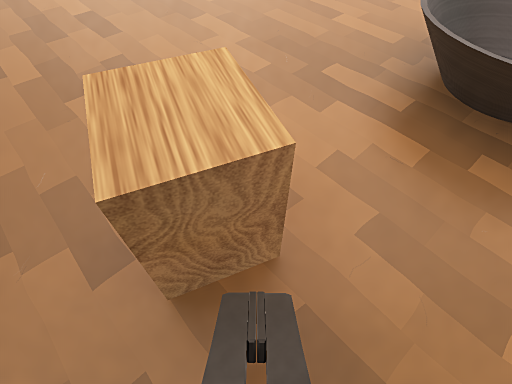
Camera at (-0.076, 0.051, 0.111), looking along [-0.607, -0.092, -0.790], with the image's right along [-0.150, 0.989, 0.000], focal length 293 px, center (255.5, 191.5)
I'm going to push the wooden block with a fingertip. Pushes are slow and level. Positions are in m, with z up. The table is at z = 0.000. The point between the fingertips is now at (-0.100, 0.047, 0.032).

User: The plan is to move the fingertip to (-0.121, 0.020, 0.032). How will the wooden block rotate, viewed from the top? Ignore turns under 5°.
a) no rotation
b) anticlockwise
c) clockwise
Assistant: c

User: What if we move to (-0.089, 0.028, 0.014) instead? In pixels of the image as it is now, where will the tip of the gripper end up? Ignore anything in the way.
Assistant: (186, 349)

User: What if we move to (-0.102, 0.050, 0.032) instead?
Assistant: (265, 296)
